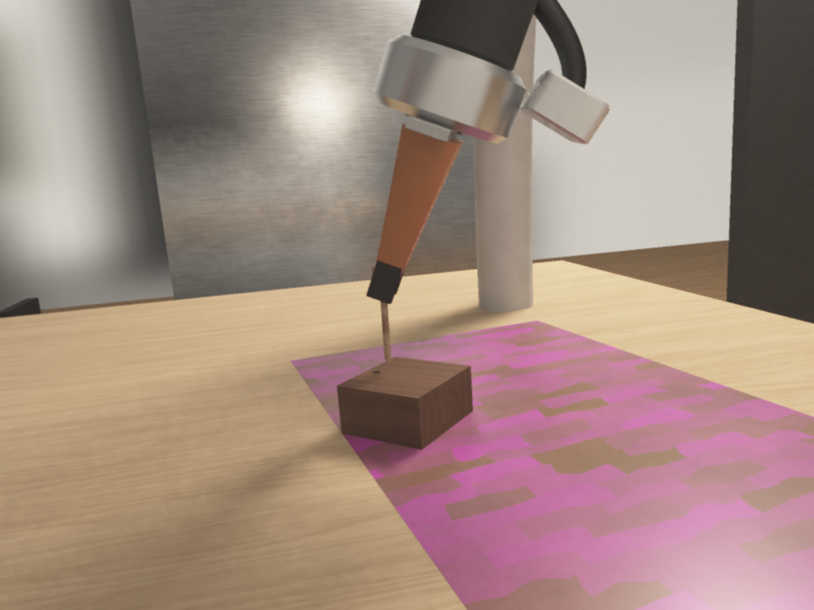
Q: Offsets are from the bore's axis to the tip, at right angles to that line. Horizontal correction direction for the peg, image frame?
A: left
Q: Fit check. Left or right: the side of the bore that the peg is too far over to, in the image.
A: Right
